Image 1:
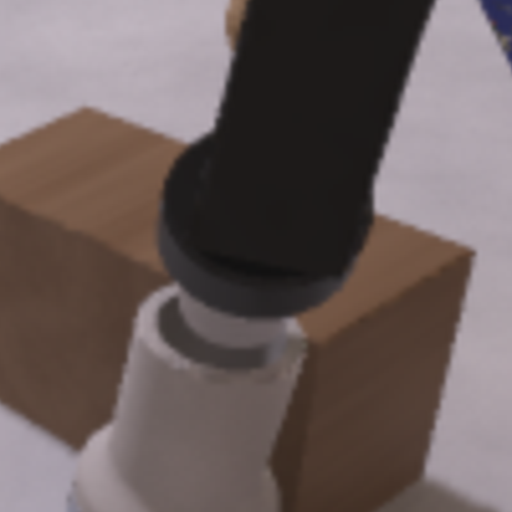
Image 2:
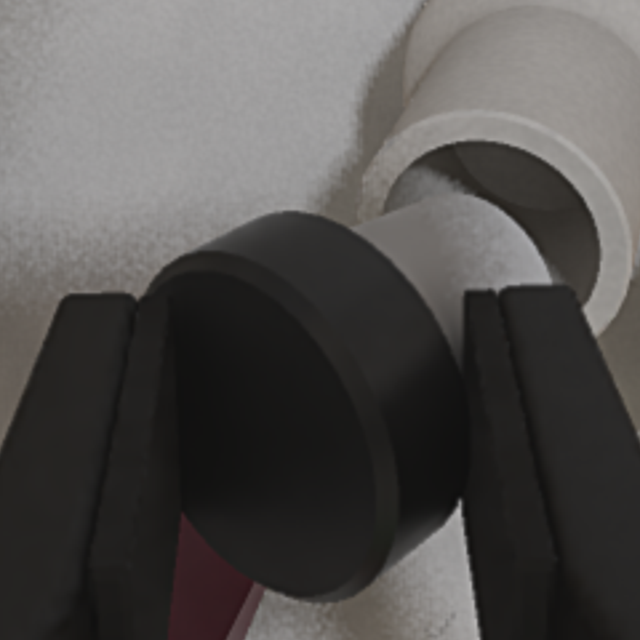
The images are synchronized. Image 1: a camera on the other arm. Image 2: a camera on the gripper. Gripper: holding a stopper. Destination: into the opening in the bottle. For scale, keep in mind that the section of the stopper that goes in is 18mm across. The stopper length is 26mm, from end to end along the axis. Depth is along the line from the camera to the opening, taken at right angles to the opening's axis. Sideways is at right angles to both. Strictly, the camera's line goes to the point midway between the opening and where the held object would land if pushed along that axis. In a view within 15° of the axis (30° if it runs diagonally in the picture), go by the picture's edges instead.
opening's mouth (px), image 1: (221, 328)
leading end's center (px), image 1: (236, 299)
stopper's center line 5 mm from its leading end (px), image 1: (241, 281)
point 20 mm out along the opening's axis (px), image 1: (253, 214)
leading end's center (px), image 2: (474, 286)
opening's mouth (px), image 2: (488, 243)
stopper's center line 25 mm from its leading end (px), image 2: (258, 424)
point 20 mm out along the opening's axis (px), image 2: (433, 374)
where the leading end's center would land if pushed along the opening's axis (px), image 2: (488, 253)
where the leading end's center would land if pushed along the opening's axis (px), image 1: (227, 329)
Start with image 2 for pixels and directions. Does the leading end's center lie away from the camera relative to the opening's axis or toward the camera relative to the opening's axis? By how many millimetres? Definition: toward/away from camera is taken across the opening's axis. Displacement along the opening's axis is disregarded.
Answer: away, 0.8 mm
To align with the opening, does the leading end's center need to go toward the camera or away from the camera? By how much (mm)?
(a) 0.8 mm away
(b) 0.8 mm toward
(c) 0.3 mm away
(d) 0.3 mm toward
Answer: b
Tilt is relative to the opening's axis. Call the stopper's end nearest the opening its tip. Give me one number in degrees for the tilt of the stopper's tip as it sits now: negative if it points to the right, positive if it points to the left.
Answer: -23°
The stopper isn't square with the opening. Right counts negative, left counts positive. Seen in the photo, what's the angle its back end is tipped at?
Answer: 23°
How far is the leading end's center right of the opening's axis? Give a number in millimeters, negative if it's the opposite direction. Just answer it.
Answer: 0.3
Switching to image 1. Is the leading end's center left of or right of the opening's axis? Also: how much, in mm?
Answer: right, 0.9 mm
